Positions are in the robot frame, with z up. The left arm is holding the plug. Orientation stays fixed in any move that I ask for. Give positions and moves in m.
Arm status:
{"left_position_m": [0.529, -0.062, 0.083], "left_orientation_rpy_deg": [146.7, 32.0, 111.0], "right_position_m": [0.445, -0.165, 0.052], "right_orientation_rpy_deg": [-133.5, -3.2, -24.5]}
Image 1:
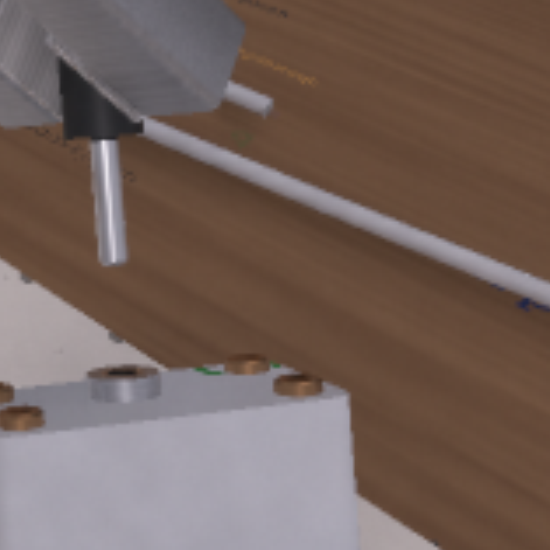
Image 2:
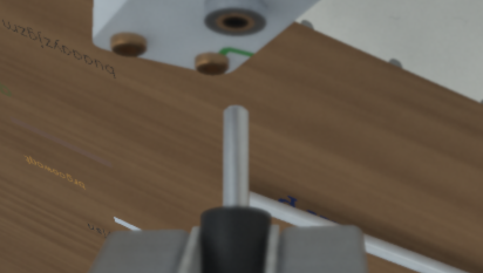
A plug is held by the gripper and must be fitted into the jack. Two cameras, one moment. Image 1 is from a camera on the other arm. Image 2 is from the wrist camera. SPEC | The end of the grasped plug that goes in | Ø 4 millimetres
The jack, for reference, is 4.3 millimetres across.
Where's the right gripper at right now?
[0.445, -0.165, 0.052]

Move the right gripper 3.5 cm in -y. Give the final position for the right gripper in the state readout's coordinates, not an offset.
[0.445, -0.200, 0.052]
